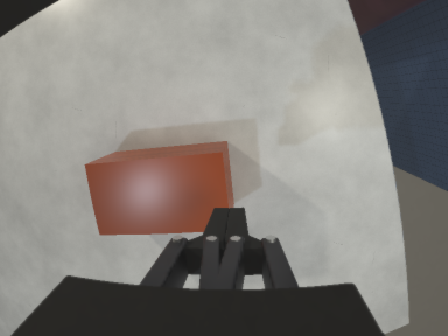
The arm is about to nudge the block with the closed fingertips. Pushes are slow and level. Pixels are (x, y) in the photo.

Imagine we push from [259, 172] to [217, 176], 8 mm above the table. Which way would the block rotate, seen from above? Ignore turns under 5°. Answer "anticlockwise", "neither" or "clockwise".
neither
